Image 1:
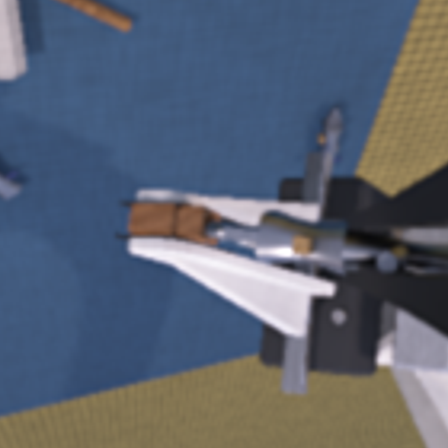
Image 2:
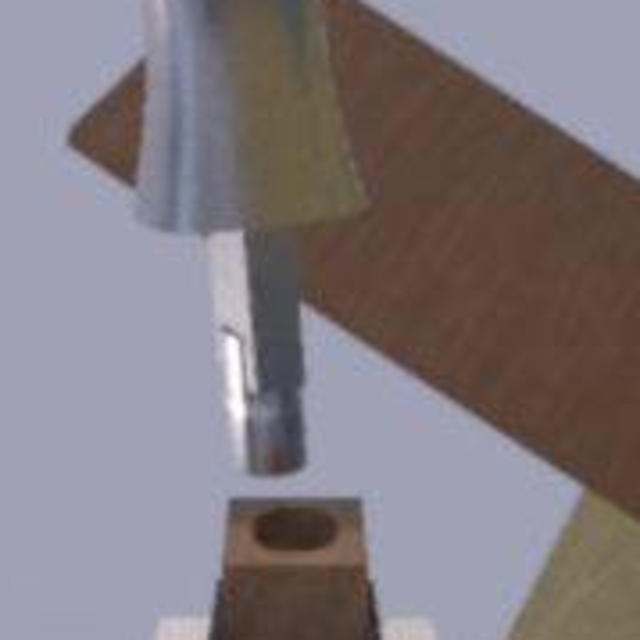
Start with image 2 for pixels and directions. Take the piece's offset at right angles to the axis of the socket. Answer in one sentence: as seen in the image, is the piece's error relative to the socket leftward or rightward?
Its error is leftward.
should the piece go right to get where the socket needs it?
yes
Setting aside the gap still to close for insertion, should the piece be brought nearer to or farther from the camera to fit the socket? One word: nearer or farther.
nearer
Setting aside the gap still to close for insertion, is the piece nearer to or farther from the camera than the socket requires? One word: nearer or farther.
farther
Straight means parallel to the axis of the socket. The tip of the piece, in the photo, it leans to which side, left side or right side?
right
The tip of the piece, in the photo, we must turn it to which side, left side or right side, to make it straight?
left
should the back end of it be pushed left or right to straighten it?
right
